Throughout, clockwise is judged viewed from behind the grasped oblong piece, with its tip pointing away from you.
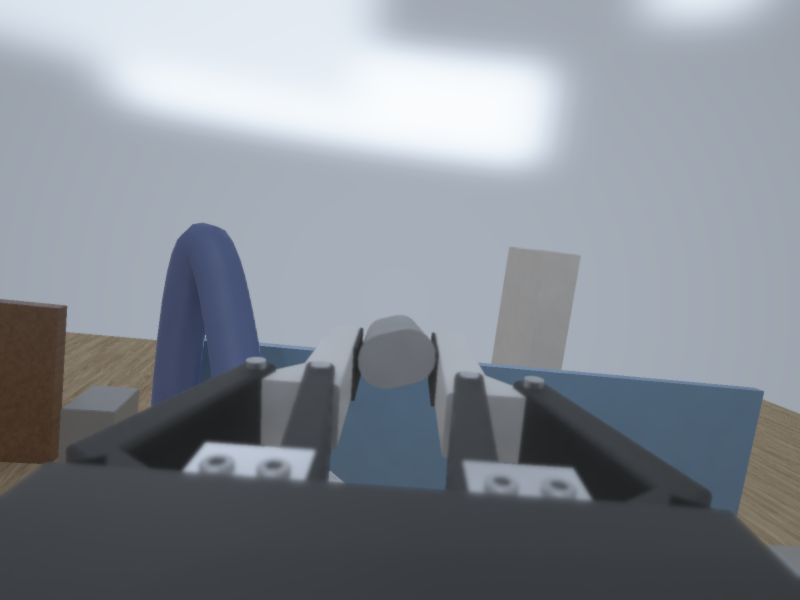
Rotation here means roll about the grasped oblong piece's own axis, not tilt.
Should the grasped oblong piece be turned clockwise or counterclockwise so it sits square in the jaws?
Clockwise
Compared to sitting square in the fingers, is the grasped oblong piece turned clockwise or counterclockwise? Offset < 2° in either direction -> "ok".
Counterclockwise
